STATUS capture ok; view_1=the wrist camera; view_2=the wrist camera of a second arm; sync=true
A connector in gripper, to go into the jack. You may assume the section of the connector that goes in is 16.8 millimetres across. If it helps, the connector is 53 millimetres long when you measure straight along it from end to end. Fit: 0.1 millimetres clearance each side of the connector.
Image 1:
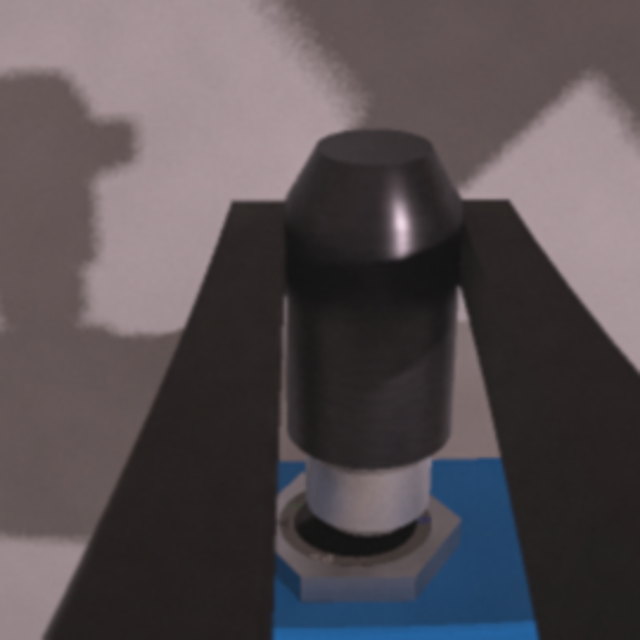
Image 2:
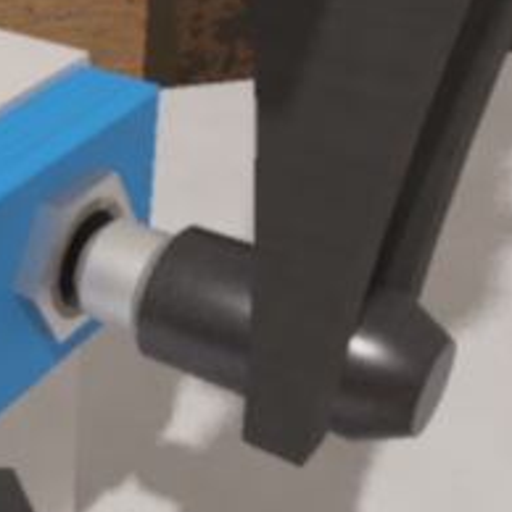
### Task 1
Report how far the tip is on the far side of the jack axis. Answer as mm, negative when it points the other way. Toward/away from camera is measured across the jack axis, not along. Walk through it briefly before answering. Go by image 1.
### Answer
Image 1: tip at x=367, y=510, jack at x=355, y=521
Image 2: tip at x=96, y=263, jack at x=87, y=258
Let g be the gap along the axis, d the offset away from image 1's camera, and s the offset to the right in image 1
s ≈ 1.6 mm
In image 1 it looks 1.6 mm out along the axis: 0.81 g + 0.58 d = 1.6
In image 2 it looks 0.2 mm across the axis (down is positive): 0.83 d + 0.56 s = 0.2
Solving: g = 2.6 mm, d = -0.8 mm
Final answer: -0.8
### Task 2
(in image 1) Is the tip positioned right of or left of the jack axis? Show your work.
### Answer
Tip at x=367, y=510, jack at x=355, y=521
Gap along the axis ≈ 2.5 mm
Pushed straight in, it lands at x=366, y=525
Its miss has a component of 11.5 px right
Scale that way ≈ 7.22 px/mm
Offset = 11.5 / 7.22 = 1.6 mm
Final answer: right
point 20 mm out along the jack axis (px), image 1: x=357, y=400
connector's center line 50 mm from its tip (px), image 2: x=409, y=380
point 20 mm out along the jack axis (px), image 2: x=198, y=299
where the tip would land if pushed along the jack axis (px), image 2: x=82, y=258
